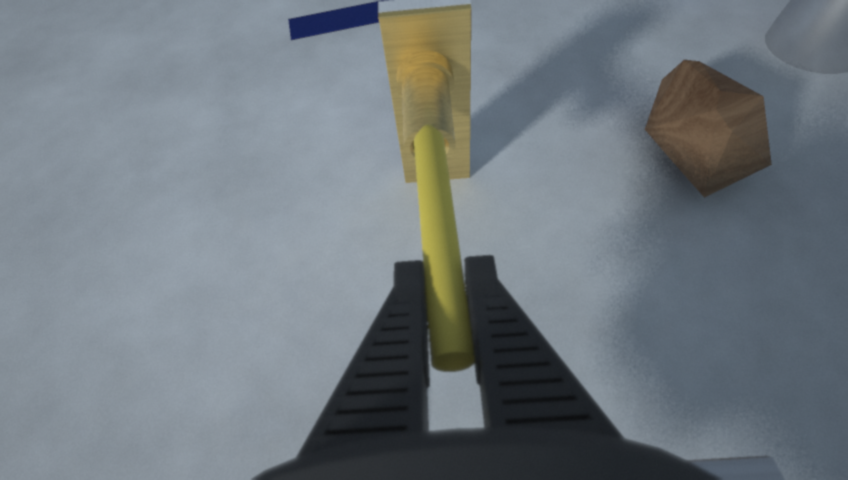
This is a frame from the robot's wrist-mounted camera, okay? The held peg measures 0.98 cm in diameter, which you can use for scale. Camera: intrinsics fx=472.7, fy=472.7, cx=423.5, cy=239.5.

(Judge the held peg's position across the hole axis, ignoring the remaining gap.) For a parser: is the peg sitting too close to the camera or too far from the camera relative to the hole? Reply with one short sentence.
It is too close to the camera.
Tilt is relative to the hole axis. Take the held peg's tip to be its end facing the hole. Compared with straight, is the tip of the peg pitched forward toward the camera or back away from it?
The tip is pitched back away from the camera.
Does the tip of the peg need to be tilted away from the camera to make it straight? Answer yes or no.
no
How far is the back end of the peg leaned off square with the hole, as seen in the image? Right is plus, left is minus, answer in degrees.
2°
